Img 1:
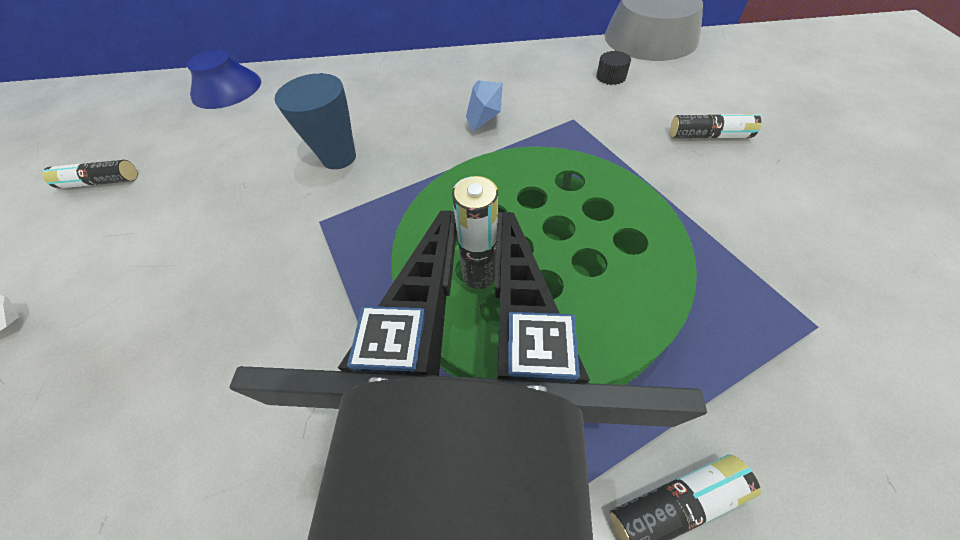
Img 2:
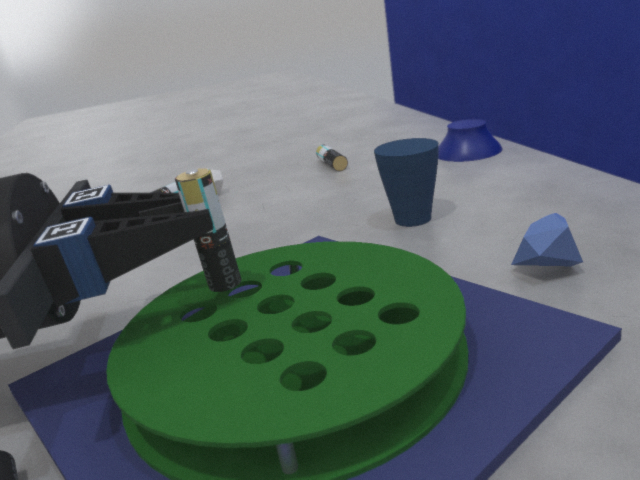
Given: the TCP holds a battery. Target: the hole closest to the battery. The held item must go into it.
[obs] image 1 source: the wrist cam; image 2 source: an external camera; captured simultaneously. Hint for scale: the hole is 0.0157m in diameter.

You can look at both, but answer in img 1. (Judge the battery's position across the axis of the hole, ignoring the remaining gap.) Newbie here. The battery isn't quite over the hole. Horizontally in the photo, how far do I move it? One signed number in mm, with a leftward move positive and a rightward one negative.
+2.7 mm
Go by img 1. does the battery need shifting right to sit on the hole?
no
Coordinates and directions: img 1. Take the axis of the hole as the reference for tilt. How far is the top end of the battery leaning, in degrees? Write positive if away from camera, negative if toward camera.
-2°
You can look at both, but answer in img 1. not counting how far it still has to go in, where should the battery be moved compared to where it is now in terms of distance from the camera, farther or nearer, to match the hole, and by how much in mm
farther, 7.7 mm
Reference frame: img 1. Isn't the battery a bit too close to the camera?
Yes
